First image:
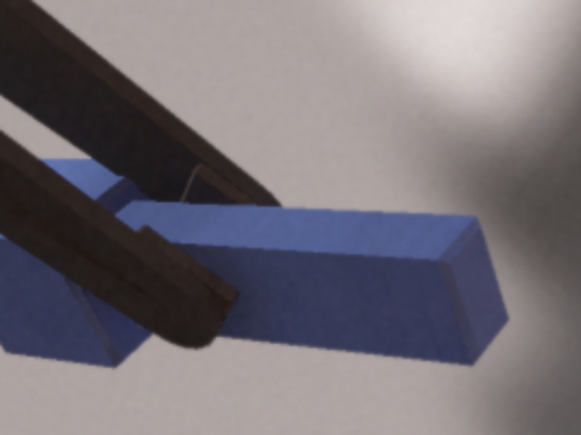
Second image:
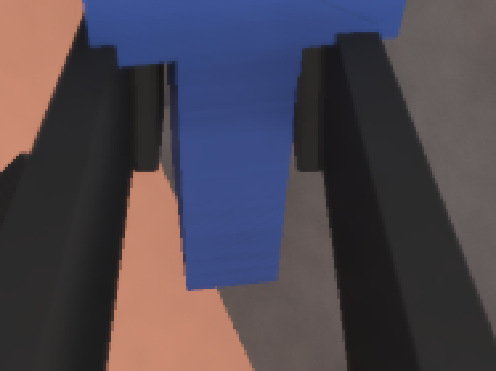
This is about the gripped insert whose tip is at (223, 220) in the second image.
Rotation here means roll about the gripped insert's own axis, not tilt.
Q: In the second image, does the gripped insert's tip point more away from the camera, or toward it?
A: away
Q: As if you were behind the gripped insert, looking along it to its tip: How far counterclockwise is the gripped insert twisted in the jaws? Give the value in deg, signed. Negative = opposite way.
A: 7
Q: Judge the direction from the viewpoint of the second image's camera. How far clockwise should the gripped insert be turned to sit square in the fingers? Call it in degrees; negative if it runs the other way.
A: 7
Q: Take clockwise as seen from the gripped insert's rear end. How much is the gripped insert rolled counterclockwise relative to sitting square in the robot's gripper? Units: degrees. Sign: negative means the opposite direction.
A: 7
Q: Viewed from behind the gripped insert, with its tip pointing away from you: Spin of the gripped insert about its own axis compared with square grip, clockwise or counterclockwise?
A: counterclockwise
